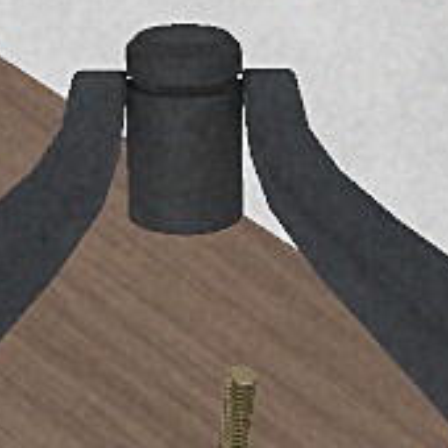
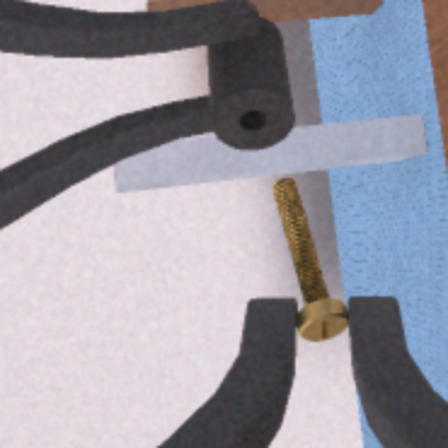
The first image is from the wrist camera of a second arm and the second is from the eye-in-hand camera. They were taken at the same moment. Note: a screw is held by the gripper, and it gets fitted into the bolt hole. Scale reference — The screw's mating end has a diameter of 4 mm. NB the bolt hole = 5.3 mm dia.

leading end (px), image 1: (243, 373)
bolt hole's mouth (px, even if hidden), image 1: (185, 212)
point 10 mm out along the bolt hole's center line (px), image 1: (186, 286)
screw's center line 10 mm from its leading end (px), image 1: (234, 438)
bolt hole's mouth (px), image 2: (253, 120)
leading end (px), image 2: (283, 184)
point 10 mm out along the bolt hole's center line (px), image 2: (257, 159)
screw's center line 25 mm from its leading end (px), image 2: (323, 322)
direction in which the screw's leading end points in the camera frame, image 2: [-0.24, -0.70, 0.67]
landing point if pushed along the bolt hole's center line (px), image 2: (270, 87)
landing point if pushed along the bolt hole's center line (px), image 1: (242, 201)
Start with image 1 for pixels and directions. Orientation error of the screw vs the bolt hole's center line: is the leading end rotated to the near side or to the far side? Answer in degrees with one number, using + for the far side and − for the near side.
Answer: -7.3
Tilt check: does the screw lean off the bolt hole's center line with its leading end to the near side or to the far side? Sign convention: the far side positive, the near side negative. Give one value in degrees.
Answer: -7.3
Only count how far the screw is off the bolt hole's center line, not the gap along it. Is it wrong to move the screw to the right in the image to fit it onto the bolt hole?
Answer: Yes
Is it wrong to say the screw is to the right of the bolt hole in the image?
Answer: No
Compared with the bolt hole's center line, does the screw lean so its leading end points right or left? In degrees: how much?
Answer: right, 7.7°
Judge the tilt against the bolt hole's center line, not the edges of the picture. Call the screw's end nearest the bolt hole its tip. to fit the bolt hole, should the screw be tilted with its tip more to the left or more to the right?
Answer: left
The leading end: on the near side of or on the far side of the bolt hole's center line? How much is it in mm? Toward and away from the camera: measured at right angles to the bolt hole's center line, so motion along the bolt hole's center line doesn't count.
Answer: far side, 3.7 mm
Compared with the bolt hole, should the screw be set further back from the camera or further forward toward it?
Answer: Further forward
